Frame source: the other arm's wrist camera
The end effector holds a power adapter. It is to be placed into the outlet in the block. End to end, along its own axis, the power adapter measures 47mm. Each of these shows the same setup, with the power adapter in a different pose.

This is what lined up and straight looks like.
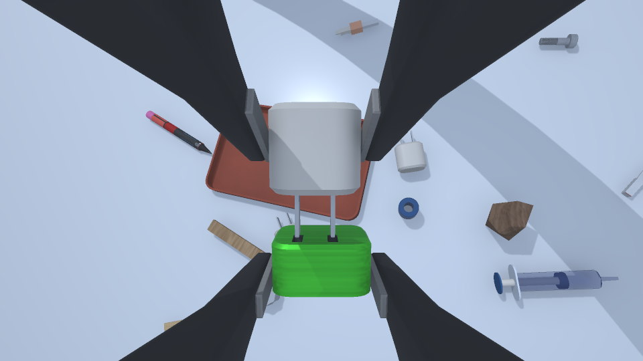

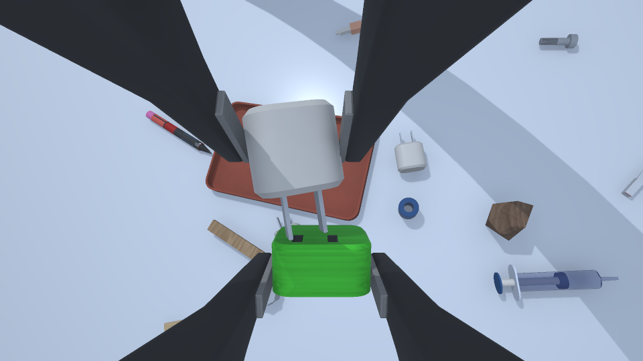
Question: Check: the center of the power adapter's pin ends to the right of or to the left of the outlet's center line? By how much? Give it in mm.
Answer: Left, 2.9 mm

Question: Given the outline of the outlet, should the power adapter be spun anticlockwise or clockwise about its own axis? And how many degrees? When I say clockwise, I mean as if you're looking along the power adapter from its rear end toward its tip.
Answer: Clockwise, 15°

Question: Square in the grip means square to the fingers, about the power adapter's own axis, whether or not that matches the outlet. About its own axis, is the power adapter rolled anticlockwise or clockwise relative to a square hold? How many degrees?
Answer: Anticlockwise, 15°

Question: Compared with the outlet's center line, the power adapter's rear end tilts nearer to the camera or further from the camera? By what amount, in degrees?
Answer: Further, 2°
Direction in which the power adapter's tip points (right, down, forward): [0.15, 0.99, 0.08]
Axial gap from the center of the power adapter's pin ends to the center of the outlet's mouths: 1.3 mm
